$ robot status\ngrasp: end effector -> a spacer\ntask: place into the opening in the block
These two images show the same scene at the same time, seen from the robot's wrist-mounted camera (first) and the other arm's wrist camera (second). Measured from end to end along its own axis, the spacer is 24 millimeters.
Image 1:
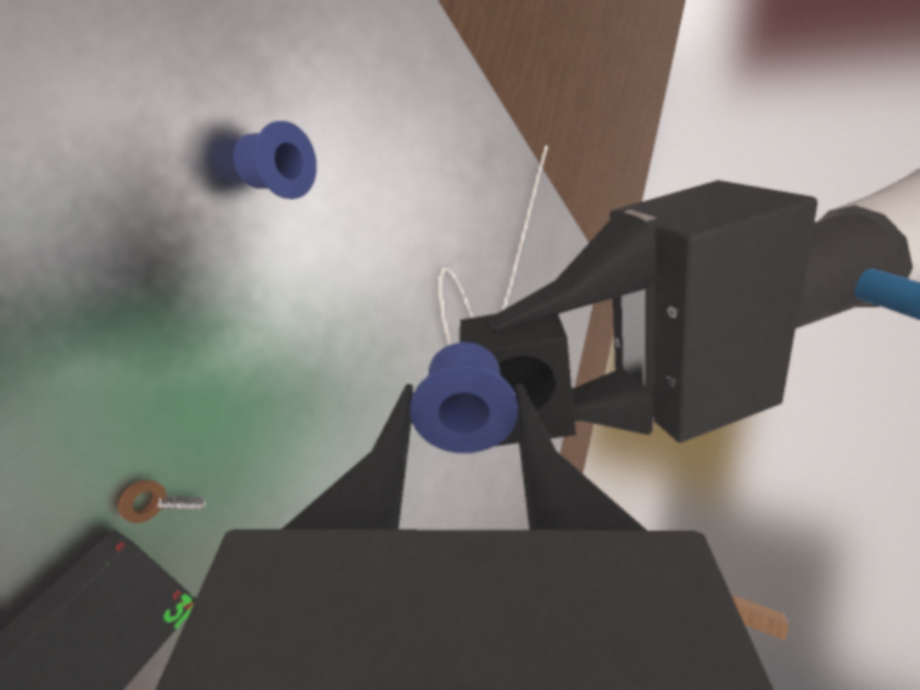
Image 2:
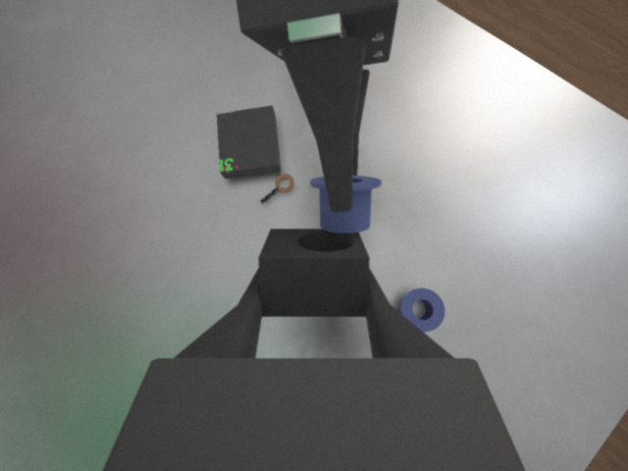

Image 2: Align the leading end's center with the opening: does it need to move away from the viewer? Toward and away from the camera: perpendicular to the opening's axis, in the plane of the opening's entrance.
No
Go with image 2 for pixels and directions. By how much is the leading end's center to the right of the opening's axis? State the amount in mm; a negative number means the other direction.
9.6
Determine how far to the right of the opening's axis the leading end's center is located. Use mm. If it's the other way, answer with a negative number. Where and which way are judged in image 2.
9.6
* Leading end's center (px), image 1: (464, 372)
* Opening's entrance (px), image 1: (520, 385)
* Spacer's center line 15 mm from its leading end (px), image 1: (464, 396)
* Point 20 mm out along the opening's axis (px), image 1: (526, 418)
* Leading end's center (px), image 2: (344, 225)
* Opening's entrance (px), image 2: (325, 241)
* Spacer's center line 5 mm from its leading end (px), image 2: (344, 216)
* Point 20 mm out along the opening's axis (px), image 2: (326, 200)
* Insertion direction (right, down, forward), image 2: [0.00, 0.95, 0.32]
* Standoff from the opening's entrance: 1.7 mm
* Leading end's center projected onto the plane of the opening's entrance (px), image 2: (344, 228)
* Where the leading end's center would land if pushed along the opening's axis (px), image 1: (464, 370)
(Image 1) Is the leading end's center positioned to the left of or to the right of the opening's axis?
Left
